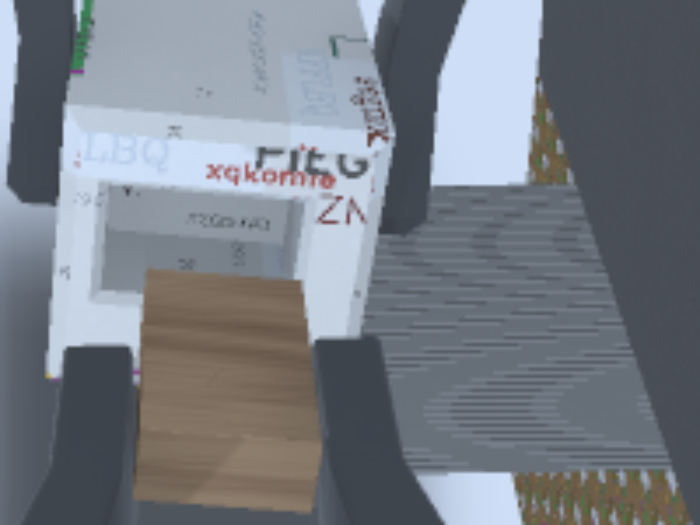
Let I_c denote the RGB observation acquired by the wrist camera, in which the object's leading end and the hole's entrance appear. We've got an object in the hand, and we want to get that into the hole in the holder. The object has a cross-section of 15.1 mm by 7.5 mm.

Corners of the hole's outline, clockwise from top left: (108, 189), (306, 206), (290, 311), (99, 295)
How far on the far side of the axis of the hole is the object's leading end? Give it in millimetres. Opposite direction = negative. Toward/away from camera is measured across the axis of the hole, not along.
-2.0
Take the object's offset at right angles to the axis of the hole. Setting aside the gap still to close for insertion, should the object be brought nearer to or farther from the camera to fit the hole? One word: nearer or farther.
farther
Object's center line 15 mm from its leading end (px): (224, 400)
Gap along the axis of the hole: 13.6 mm
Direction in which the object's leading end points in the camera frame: [0.00, -0.43, 0.90]
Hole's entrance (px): (201, 251)
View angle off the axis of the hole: 31.2°
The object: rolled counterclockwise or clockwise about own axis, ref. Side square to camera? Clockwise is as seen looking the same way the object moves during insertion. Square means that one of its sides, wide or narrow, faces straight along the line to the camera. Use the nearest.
Clockwise
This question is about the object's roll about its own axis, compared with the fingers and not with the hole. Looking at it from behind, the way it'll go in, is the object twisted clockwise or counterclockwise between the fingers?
clockwise
